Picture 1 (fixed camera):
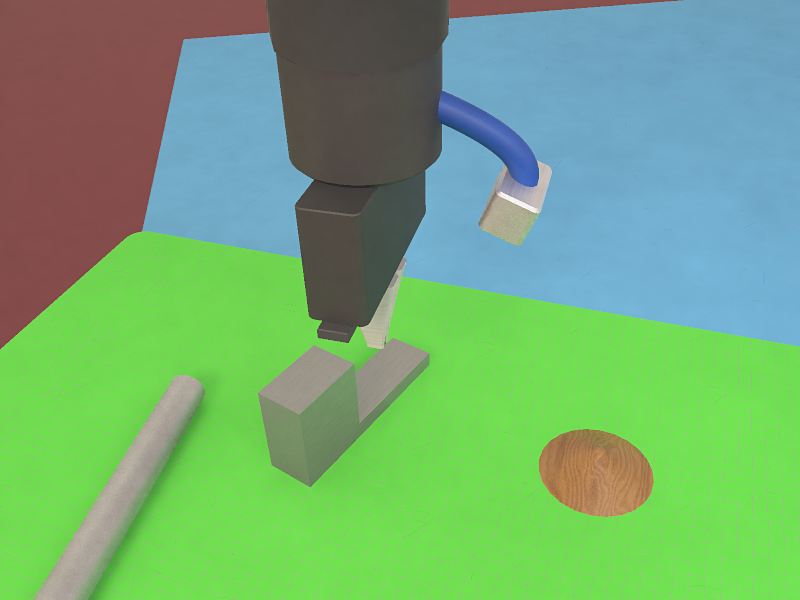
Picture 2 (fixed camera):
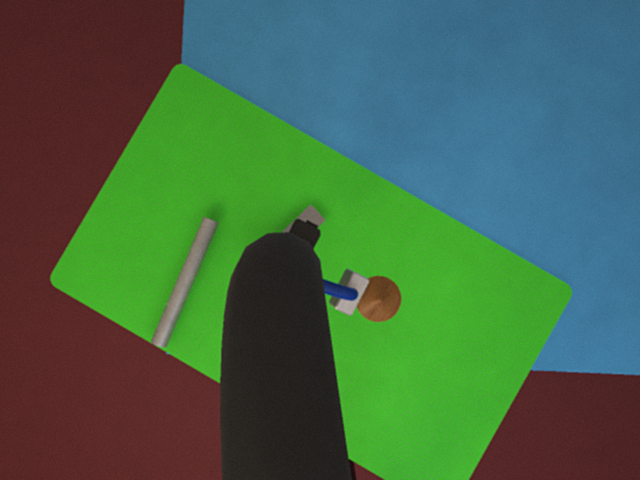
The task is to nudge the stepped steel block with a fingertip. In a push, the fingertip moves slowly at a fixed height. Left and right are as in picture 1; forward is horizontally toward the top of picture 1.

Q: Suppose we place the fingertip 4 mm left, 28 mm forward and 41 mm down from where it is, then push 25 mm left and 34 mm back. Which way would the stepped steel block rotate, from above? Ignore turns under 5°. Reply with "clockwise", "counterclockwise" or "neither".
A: clockwise
